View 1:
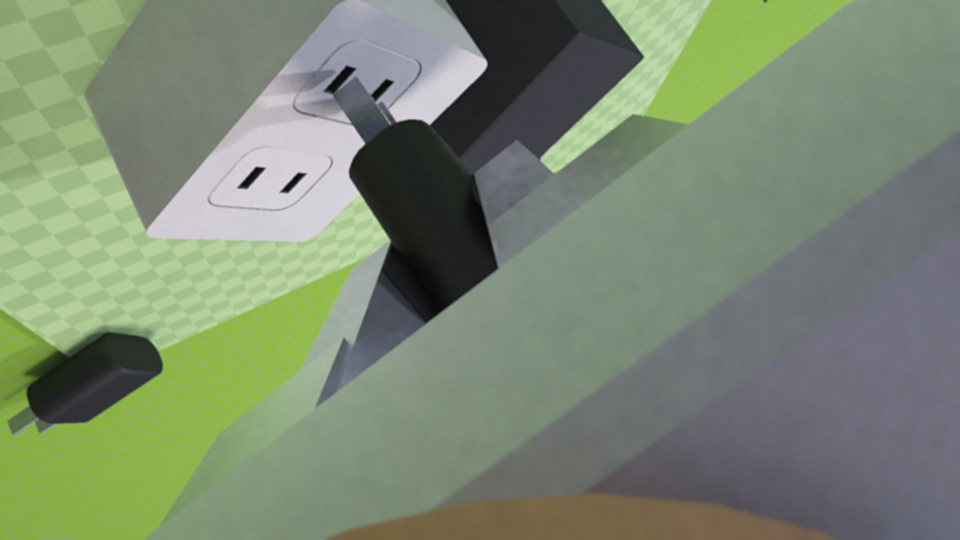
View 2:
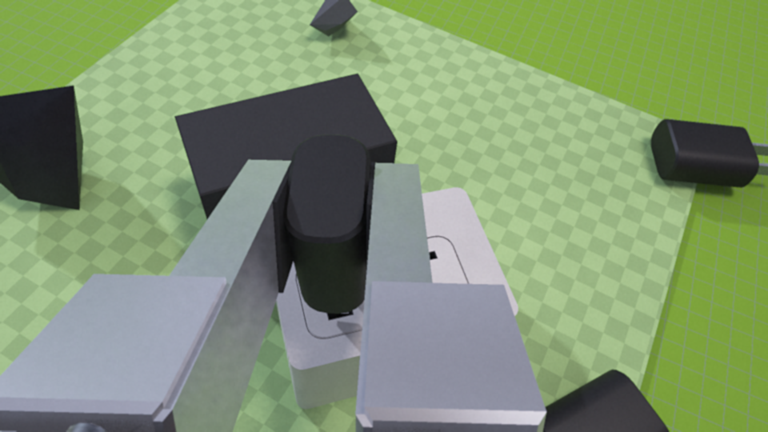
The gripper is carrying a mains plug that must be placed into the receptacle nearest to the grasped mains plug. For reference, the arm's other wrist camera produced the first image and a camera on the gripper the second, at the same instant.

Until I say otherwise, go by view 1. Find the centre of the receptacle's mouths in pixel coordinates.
(360, 86)
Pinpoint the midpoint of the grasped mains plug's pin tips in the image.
(359, 98)
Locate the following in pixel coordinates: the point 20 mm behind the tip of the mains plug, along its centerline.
(407, 168)
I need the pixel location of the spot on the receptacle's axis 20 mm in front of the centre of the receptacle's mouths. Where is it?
(403, 159)
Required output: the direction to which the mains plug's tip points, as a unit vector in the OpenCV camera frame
[-0.54, -0.78, 0.31]
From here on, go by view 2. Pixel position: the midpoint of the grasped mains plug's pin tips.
(340, 292)
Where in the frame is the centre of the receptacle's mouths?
(335, 294)
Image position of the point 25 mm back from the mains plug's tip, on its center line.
(335, 252)
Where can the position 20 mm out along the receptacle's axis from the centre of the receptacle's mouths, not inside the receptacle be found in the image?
(335, 263)
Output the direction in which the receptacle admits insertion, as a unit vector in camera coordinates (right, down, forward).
[-0.08, 0.56, 0.82]
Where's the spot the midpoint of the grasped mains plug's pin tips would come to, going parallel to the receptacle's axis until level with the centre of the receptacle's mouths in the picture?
(339, 296)
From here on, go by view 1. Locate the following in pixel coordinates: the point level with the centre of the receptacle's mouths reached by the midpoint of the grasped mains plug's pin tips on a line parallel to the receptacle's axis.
(353, 90)
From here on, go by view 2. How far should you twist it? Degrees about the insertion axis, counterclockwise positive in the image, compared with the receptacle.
+18.0
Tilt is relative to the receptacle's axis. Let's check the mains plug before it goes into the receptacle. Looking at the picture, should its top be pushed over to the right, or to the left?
Right
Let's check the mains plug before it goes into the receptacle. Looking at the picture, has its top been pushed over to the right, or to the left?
Left
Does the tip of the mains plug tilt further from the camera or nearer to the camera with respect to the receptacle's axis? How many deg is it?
Further, 1.0 degrees
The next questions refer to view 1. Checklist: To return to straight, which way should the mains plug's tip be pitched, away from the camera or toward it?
The tip should be pitched 1.8° toward the camera.
